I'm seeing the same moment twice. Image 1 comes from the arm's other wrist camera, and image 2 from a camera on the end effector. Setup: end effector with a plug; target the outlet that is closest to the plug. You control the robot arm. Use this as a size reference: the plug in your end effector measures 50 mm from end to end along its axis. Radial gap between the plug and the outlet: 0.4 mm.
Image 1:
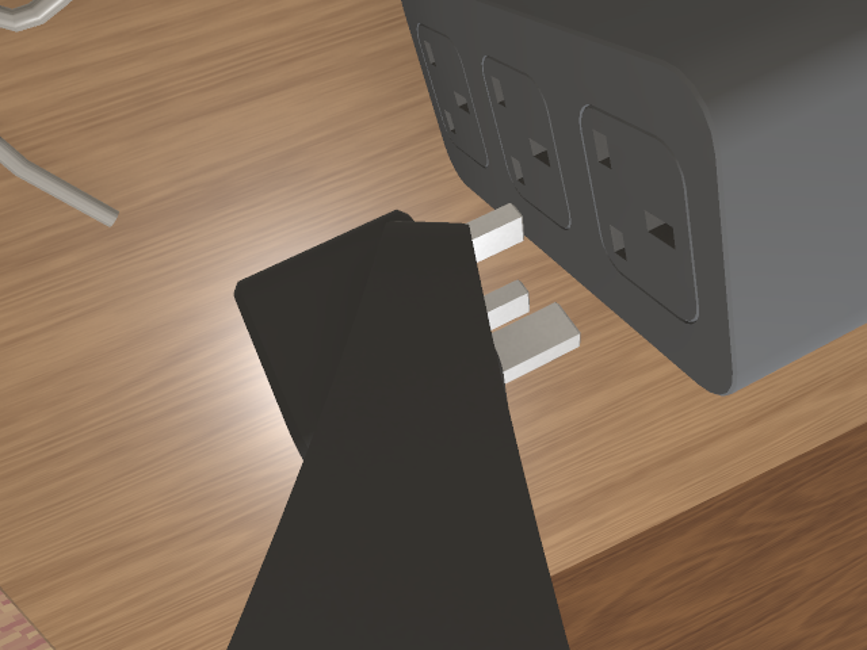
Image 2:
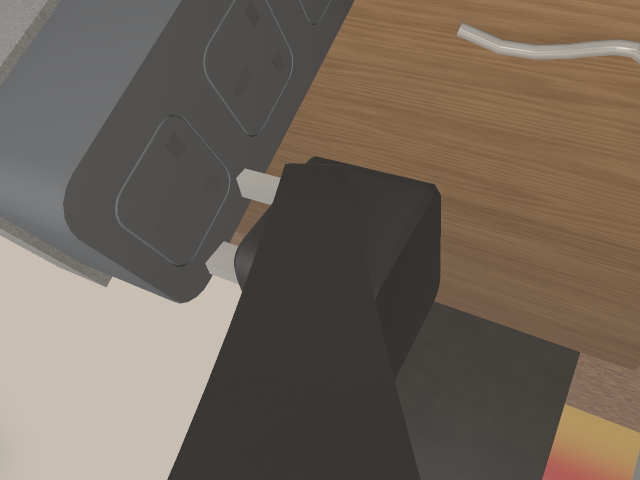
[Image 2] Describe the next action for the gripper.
Twist the plug 19° counterclockwise, as seen from its back end. Move the plug 6.6 mm toward the top of the picture and 4.2 mm to the far side. Then slide it straight in.
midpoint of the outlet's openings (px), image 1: (636, 214)
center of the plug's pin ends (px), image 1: (548, 294)
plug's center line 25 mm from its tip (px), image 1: (425, 353)
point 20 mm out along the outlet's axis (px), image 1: (546, 258)
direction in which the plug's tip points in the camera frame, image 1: [0.89, -0.43, 0.14]
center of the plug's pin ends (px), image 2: (232, 236)
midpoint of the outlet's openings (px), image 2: (179, 194)
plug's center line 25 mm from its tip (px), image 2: (314, 263)
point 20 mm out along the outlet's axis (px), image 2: (235, 212)
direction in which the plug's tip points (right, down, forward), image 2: [-0.86, -0.27, 0.43]
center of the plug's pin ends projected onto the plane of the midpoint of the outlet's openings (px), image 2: (162, 214)
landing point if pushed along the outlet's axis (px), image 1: (661, 239)
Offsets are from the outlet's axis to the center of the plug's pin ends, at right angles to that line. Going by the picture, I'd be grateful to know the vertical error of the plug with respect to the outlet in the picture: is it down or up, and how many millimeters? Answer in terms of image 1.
Down, 6.2 mm
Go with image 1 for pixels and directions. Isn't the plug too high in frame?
No
